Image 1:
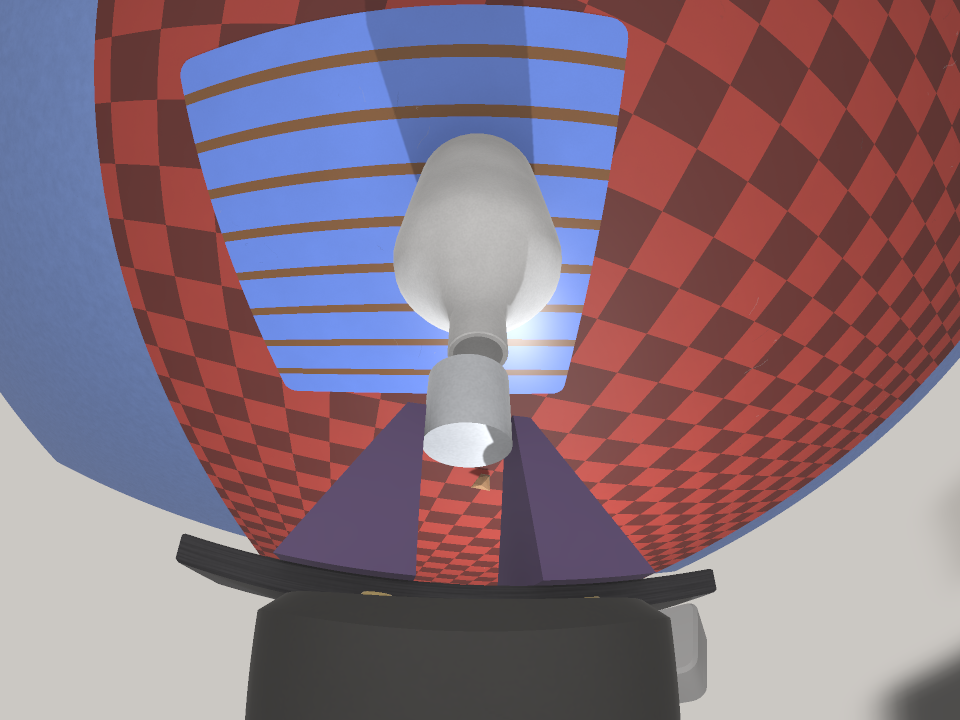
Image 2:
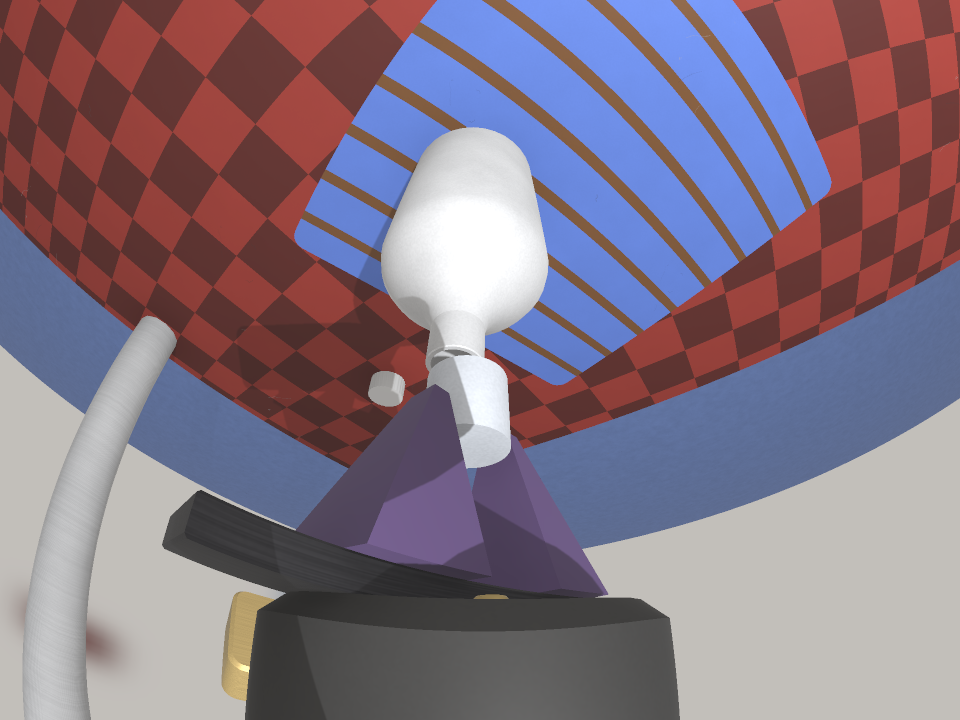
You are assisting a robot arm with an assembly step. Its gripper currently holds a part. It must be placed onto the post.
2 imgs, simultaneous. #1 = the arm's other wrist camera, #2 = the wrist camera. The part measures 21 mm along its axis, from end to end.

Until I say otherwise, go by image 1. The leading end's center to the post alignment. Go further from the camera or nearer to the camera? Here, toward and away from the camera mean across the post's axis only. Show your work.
Image 1: leading end at (468, 380), post at (477, 355)
Image 2: leading end at (467, 381), post at (454, 365)
Let g be the gap along the axis, d the offset away from image 1's camera, and s the offset to the right in image 1
s ≈ -2.6 mm
In image 1 it looks 7.1 mm out along the axis: 0.7 g + 0.71 d + 0.01 s = 7.1
In image 2 it looks 4.1 mm out along the axis: 0.77 g - 0.54 d - 0.34 s = 4.1
Solving: g = 6.6 mm, d = 3.5 mm
Final answer: Nearer
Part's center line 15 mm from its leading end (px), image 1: (467, 425)
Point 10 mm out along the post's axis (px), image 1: (477, 381)
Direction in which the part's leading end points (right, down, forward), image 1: [0.00, -0.74, 0.67]
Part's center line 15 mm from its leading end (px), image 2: (466, 426)
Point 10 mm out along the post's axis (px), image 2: (452, 393)
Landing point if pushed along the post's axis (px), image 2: (468, 363)
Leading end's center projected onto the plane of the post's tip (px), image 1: (468, 363)
